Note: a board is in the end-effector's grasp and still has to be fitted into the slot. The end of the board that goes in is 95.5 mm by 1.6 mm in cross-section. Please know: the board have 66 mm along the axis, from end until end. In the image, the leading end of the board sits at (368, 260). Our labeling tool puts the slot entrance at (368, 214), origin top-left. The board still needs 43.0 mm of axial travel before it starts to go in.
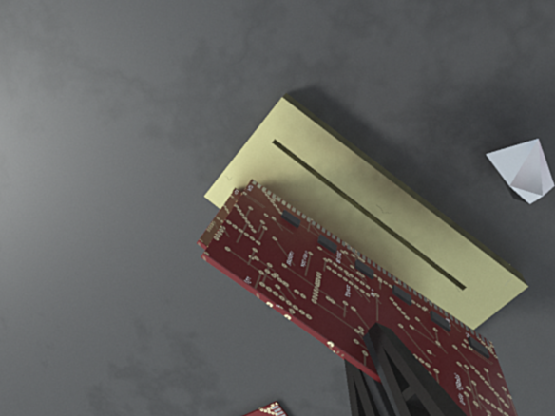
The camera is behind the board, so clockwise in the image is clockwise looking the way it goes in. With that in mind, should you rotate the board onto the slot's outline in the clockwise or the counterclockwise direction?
Rotate it in the clockwise direction.
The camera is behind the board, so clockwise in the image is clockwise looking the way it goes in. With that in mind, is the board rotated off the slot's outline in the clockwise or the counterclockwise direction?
It's rotated off in the counterclockwise direction.
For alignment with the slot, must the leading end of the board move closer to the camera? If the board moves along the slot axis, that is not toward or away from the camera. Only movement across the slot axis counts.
Yes
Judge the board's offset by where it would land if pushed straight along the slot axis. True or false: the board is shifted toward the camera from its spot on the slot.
False
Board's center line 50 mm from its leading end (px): (367, 336)
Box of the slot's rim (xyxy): [275, 141, 462, 287]
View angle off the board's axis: 24°
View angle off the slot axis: 19°
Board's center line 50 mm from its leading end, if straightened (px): (367, 336)
